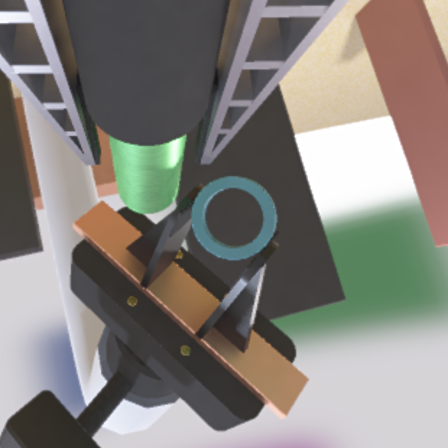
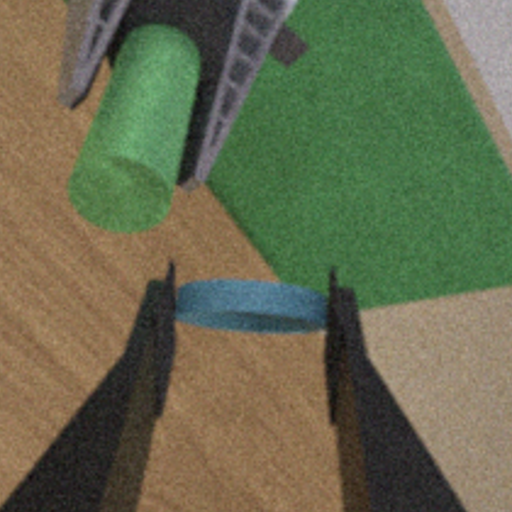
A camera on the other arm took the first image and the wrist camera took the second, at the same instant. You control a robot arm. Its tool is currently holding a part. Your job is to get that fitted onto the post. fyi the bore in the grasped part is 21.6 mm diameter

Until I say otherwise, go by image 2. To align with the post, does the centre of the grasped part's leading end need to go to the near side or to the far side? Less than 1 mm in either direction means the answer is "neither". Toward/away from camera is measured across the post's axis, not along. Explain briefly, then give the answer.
Image 2: leading end at (252, 294), post at (119, 196)
Image 1: leading end at (231, 218), post at (147, 185)
Let g be the gap along the axis, d the offset away from image 2's camera, and s the offset to the right in image 2
s ≈ 29.1 mm
In image 2 it looks 11.5 mm out along the axis: 0.69 g + 0.71 d - 0.11 s = 11.5
In image 1 it looks 11.8 mm out along the axis: 0.4 g - 0.77 d + 0.5 s = 11.8
Solving: g = 11.5 mm, d = 9.5 mm
Final answer: Near side
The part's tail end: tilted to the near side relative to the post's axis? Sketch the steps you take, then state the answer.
If it were straight, the part would be seen about 50° from end-on
It's seen about 80° from end-on
Its tail end leans 80 - 50 = 30° to the far side, so its leading end points to the near side
Final answer: No
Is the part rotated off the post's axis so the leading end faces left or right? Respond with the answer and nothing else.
Left
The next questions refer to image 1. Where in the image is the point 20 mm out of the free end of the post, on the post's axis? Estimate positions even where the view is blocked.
(148, 206)
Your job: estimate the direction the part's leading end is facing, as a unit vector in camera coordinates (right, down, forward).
[-0.36, 0.03, -0.93]
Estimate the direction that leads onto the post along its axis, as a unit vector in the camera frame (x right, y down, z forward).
[-0.03, -0.38, -0.92]
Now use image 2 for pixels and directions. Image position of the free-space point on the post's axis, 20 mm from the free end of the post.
(96, 272)
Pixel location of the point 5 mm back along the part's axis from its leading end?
(250, 320)
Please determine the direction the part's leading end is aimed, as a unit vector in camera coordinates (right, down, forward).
[0.07, -0.92, 0.37]
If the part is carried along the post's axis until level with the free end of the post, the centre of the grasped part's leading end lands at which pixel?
(254, 252)
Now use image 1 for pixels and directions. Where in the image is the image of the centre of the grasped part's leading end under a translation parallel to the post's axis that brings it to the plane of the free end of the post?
(237, 206)
